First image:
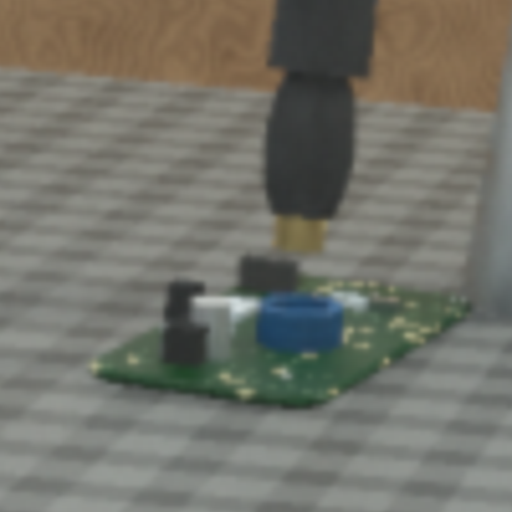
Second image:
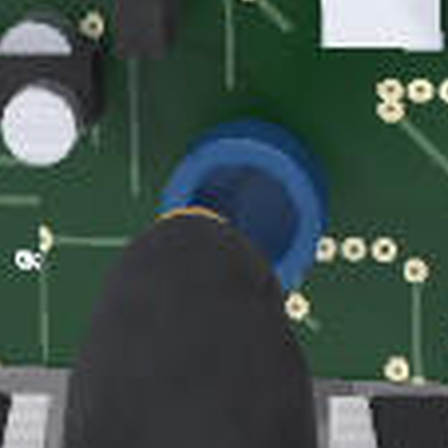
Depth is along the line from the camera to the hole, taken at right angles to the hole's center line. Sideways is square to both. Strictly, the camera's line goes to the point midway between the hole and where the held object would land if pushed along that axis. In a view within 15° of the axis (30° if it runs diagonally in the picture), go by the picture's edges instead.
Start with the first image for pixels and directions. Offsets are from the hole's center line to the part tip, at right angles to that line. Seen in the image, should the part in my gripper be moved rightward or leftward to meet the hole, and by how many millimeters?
Rightward, 1.0 mm

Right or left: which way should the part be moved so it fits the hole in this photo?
right

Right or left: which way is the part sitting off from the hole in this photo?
left

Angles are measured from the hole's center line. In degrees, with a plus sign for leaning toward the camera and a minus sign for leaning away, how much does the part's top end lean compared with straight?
-8°

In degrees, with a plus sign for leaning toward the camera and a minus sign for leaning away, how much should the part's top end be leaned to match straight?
+8°

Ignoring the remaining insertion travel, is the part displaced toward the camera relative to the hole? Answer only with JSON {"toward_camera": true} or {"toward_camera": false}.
{"toward_camera": true}

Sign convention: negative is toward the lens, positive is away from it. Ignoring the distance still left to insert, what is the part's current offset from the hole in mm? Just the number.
-2.5

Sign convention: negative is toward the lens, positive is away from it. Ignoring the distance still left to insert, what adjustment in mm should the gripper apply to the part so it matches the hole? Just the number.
2.5

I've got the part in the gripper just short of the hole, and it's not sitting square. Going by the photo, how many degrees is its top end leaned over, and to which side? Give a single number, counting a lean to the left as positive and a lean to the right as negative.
-3°
